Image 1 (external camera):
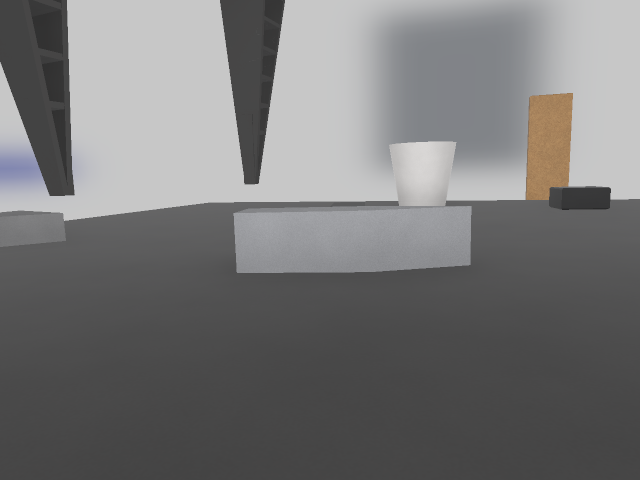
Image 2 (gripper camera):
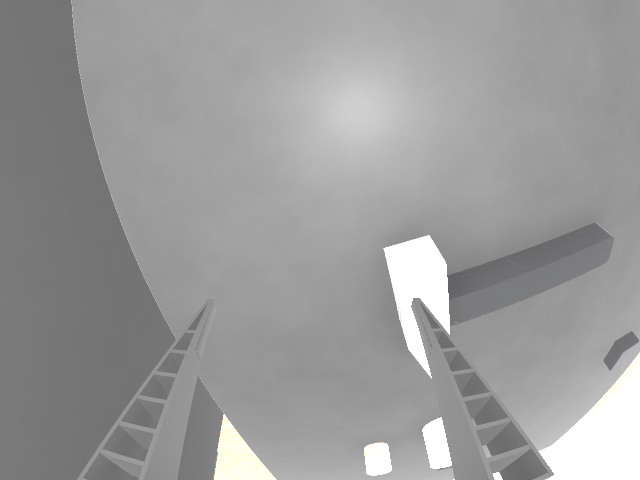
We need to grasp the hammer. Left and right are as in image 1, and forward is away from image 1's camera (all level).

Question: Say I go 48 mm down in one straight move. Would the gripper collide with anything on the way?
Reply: Yes
